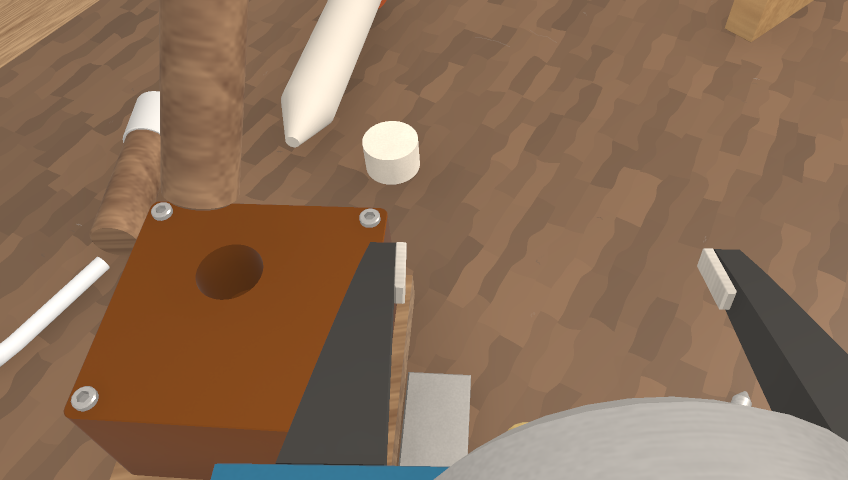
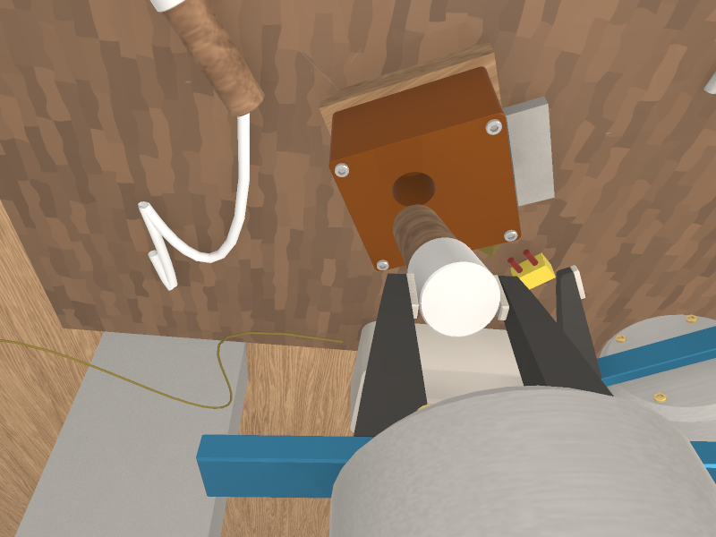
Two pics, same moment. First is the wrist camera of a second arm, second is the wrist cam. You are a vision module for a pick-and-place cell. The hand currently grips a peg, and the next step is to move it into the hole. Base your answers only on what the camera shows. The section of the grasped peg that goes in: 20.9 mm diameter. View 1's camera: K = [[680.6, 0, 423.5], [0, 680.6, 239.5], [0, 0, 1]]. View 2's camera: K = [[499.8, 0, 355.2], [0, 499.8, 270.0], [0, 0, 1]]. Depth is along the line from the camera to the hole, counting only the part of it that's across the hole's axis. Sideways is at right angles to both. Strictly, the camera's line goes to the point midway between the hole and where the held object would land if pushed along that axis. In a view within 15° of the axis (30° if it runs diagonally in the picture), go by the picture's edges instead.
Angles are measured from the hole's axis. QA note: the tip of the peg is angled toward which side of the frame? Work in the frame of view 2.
Left
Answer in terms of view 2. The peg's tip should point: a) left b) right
b
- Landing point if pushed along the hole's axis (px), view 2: [410, 184]
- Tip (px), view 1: [200, 194]
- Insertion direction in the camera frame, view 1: [0.05, 0.61, 0.79]
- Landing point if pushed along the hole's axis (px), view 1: [231, 261]
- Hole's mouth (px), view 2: [413, 190]
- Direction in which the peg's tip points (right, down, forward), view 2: [-0.04, -0.33, 0.94]
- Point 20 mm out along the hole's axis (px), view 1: [210, 231]
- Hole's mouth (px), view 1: [229, 271]
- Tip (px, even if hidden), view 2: [416, 227]
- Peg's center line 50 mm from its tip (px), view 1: [204, 13]
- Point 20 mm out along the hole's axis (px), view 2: [416, 216]
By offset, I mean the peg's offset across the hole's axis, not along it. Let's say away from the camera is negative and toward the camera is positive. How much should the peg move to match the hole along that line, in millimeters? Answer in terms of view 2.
-3.8 mm
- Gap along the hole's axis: 0.0317 m
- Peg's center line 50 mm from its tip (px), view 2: [437, 263]
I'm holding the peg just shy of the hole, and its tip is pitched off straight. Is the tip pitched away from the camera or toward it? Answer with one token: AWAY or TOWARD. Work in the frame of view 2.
AWAY
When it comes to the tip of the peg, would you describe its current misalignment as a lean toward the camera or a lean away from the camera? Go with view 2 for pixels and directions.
Away
